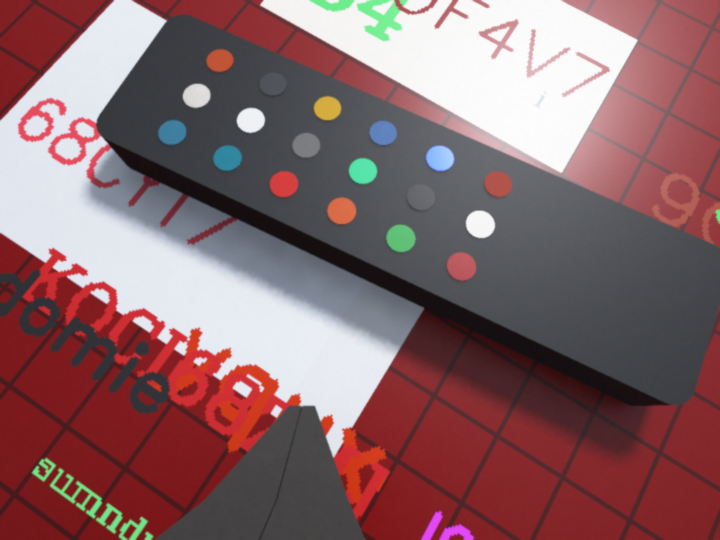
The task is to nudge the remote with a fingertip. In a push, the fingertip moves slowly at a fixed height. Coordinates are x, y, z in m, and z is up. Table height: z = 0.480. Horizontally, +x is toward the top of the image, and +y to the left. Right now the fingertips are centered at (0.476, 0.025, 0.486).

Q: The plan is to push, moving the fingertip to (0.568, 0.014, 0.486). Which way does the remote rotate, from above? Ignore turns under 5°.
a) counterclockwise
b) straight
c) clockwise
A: c
